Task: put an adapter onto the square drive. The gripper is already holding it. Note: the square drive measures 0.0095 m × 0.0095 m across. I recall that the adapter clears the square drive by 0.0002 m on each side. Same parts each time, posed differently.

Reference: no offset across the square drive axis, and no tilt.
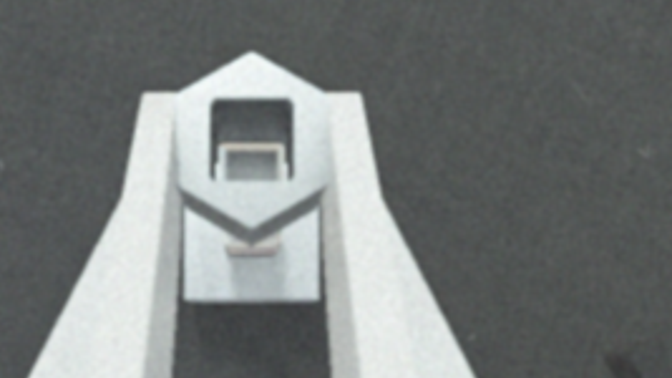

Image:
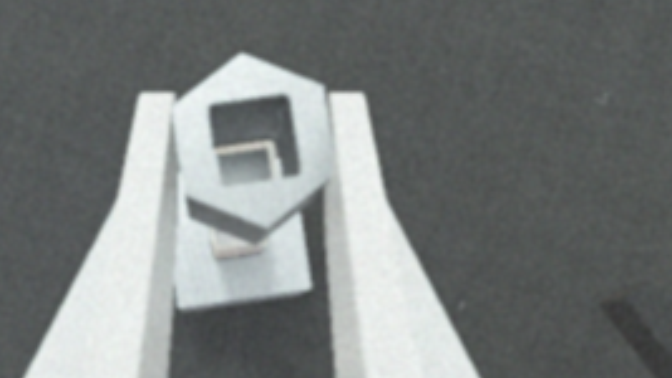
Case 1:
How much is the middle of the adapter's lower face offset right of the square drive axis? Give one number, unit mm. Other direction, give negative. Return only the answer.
-0.1
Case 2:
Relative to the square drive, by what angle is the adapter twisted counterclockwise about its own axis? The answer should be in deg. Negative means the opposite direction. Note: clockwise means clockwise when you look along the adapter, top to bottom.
0
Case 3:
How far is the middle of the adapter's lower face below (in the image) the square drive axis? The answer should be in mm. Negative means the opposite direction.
-0.1
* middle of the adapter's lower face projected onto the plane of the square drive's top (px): (245, 175)
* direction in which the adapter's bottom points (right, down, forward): [-0.03, 0.20, 0.98]

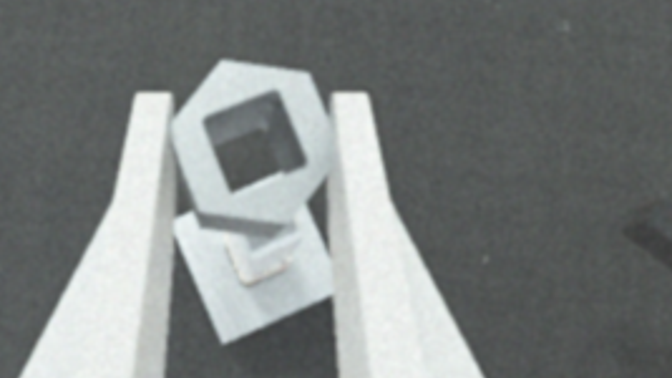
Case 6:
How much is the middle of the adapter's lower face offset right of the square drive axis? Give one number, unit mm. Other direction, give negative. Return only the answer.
-3.1
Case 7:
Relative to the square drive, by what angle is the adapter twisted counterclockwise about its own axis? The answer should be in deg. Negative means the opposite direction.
-2
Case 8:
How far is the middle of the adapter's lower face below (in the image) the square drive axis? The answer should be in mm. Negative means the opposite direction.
-5.9
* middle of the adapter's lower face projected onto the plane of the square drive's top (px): (244, 177)
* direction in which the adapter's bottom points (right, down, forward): [-0.04, 0.19, 0.98]

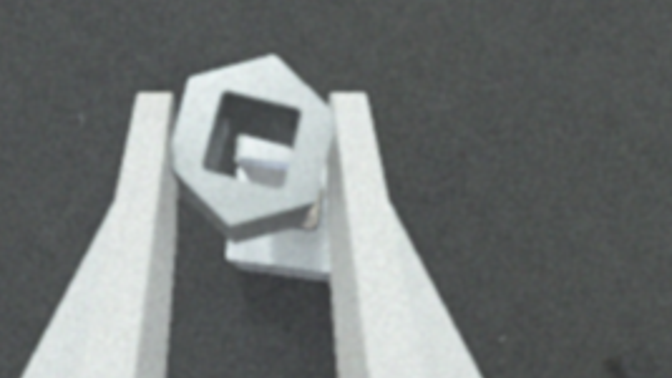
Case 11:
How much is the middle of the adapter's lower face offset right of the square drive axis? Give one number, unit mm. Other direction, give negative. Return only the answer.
-1.1
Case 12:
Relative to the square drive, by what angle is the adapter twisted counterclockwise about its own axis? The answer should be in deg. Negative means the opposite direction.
-7
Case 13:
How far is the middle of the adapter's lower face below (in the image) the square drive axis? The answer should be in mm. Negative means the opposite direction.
8.5
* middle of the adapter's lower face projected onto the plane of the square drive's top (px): (261, 190)
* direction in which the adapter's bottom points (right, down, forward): [0.00, 0.21, 0.98]

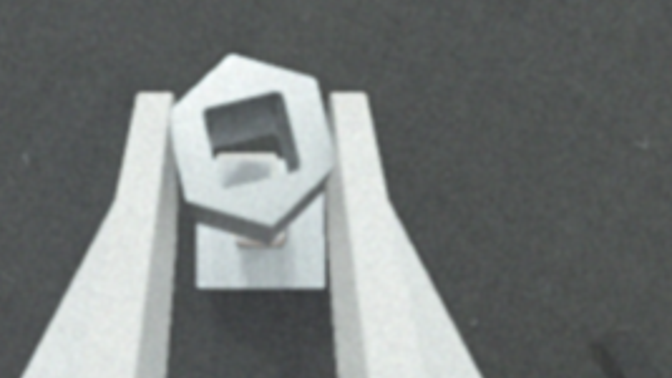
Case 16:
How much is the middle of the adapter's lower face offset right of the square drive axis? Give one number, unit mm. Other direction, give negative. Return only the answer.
1.3
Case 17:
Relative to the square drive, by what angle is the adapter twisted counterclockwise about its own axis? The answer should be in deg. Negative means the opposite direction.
14
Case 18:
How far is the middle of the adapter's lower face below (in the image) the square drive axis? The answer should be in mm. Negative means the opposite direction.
0.2
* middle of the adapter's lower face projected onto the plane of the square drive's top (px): (254, 185)
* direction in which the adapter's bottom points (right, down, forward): [0.00, 0.21, 0.98]

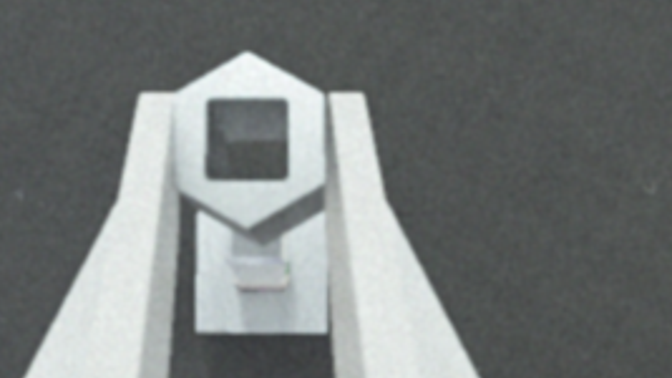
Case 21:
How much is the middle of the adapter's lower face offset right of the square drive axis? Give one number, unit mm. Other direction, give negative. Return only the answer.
0.9
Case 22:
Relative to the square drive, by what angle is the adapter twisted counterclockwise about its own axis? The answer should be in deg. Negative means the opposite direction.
1
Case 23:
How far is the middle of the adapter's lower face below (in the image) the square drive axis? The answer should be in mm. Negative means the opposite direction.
-7.1
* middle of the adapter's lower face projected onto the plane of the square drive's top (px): (262, 183)
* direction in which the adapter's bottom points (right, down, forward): [0.06, 0.21, 0.98]

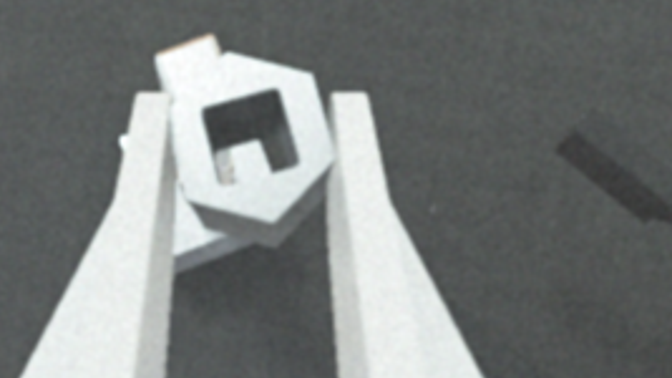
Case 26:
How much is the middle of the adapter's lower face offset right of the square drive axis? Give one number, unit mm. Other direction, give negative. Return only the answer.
9.1
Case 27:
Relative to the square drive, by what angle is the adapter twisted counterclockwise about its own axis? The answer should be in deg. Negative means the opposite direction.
-6
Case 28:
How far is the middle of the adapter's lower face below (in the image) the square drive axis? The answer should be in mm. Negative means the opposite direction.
17.4
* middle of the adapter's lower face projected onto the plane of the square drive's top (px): (254, 186)
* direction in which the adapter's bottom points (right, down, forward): [0.02, 0.23, 0.97]

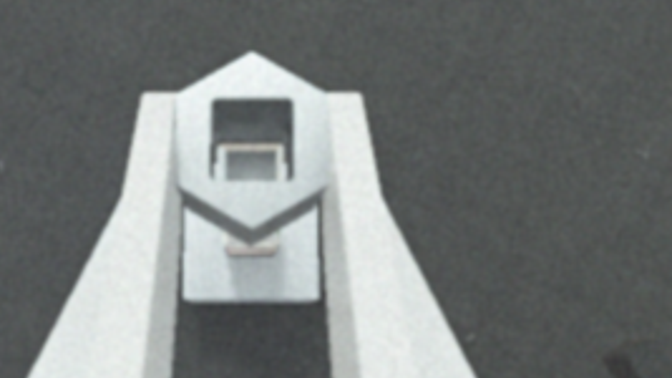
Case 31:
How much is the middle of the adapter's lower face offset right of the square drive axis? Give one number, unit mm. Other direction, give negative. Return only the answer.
0.0
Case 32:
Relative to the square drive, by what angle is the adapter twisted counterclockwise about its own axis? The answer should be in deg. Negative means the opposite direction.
0
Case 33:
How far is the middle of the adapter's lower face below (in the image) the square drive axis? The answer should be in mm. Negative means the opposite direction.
0.0
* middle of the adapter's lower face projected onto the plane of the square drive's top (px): (250, 176)
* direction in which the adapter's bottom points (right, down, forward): [-0.01, 0.21, 0.98]
